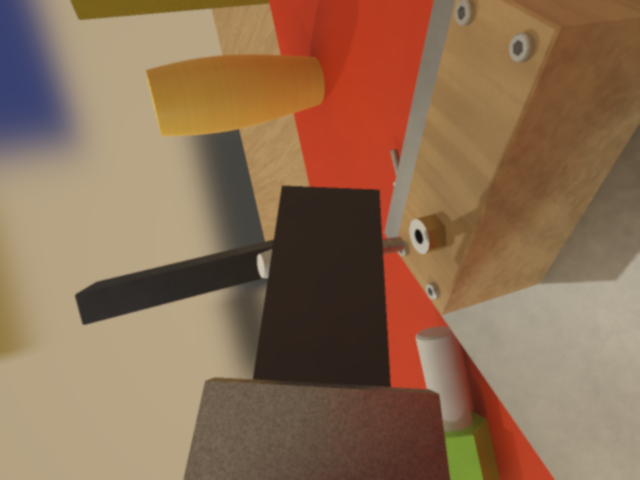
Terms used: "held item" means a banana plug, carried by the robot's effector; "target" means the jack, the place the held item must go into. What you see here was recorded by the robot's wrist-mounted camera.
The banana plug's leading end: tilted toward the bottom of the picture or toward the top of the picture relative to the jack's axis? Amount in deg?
down, 5°

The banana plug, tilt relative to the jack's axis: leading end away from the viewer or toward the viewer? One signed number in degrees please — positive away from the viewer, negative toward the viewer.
6

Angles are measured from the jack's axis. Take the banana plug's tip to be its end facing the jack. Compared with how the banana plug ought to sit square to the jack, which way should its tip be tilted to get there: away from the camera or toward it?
Toward it

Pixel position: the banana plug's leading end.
(402, 243)

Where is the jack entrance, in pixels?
(419, 236)

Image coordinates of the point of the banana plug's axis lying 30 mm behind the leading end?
(298, 259)

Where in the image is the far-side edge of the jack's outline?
(415, 237)

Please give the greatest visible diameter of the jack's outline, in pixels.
16 px

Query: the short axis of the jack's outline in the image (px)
8 px

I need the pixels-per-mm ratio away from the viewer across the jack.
1.8

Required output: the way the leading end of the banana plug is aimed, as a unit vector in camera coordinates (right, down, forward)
[0.92, -0.13, 0.38]

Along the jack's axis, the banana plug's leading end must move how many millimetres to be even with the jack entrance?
5.7 mm

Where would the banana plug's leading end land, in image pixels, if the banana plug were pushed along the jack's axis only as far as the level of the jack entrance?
(420, 238)
